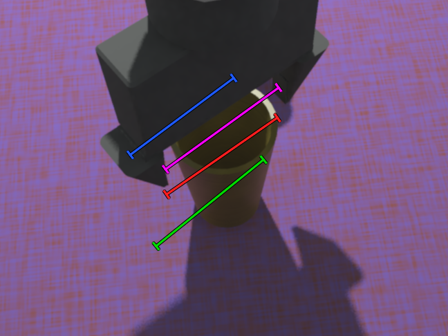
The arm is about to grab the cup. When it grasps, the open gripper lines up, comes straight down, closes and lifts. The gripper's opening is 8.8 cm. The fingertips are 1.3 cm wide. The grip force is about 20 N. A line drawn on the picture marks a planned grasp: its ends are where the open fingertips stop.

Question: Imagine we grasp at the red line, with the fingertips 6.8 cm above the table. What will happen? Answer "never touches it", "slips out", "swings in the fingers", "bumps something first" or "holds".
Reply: holds
